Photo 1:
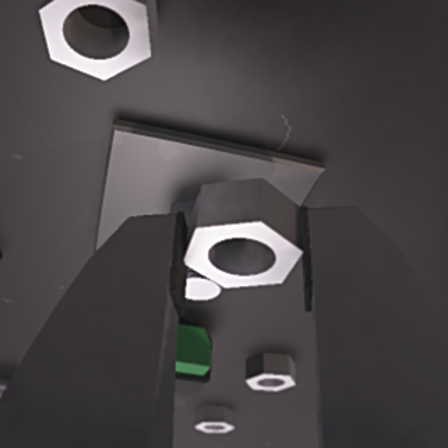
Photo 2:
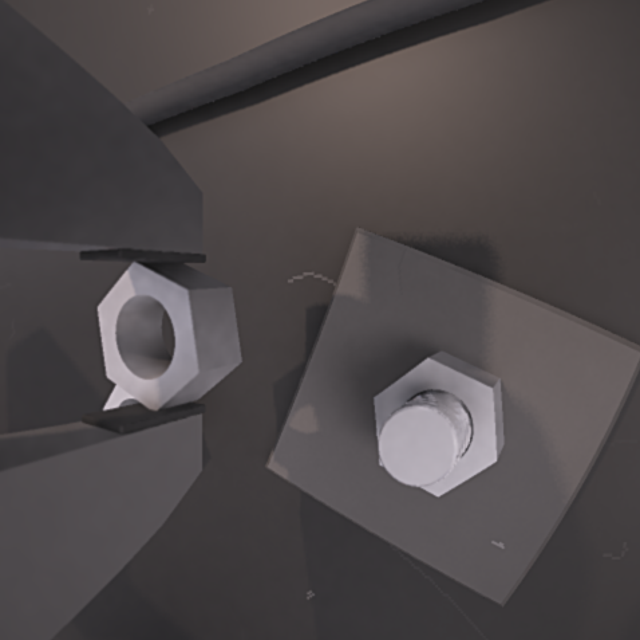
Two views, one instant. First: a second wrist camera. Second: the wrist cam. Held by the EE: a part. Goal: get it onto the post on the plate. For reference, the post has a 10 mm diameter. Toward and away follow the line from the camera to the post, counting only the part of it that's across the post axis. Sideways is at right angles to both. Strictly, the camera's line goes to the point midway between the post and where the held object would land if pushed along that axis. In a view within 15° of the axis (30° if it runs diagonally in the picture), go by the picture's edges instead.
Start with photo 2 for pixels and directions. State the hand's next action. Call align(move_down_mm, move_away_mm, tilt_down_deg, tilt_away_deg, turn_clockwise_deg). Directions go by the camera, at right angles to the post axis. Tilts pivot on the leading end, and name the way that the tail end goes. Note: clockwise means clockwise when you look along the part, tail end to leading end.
align(22.4, -23.3, -1, -3, 0)
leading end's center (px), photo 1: [244, 213]
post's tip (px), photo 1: [198, 289]
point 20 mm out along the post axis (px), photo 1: [193, 380]
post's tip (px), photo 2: [415, 447]
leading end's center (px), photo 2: [189, 330]
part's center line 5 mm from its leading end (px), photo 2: [163, 334]
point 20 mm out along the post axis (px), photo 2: [348, 511]
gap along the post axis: 3.2 mm
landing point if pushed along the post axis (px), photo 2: [204, 328]
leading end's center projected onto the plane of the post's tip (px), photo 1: [244, 197]
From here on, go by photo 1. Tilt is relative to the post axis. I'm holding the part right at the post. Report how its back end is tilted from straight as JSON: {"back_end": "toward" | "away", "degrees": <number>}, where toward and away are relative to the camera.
{"back_end": "toward", "degrees": 1.7}
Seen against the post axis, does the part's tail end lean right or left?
left
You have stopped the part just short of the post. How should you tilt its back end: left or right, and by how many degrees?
Right, 2.6°
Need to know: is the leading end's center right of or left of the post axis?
right
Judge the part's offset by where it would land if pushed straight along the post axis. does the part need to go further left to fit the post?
yes
